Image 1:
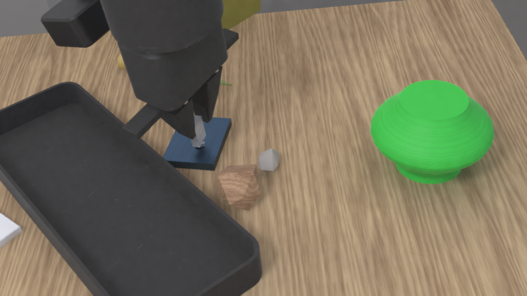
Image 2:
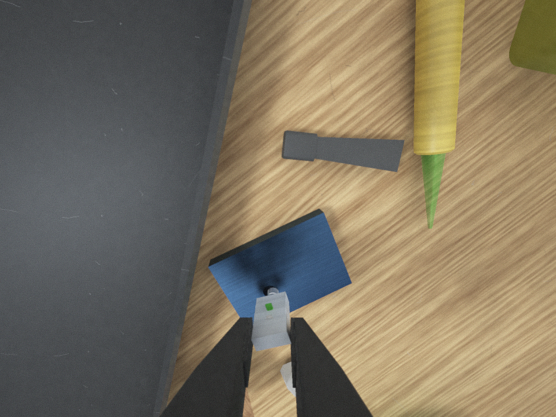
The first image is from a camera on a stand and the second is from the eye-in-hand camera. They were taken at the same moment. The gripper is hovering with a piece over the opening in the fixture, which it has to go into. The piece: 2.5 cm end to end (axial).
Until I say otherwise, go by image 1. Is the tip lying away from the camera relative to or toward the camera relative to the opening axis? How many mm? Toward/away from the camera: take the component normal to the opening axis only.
1.0 mm away
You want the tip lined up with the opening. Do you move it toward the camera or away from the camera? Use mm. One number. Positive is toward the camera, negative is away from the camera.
1.0
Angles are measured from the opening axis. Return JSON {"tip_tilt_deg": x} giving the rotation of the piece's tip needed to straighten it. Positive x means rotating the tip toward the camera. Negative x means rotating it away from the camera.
{"tip_tilt_deg": 8.4}
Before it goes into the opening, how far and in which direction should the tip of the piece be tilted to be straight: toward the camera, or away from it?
8.4° toward the camera
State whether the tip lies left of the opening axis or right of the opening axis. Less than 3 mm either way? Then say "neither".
neither
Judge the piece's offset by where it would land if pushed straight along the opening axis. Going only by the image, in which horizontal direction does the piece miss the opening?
Rightward
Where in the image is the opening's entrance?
(199,146)
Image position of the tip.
(200,145)
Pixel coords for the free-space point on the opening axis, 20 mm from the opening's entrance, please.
(195,125)
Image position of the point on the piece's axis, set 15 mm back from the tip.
(196,131)
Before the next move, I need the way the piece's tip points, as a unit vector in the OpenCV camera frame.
[0.11, 0.66, 0.75]
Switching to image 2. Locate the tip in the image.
(273,292)
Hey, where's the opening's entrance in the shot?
(269,291)
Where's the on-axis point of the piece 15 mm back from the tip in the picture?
(272,318)
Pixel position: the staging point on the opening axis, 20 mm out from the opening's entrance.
(275,324)
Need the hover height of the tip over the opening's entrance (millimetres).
0.5
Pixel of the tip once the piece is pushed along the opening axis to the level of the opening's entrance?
(273,291)
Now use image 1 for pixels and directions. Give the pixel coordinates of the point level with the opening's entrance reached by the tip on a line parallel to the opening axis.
(200,145)
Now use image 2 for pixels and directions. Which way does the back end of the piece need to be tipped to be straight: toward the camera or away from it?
The back end needs to be tipped toward the camera.
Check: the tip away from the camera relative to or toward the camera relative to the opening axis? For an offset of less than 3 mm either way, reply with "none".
none
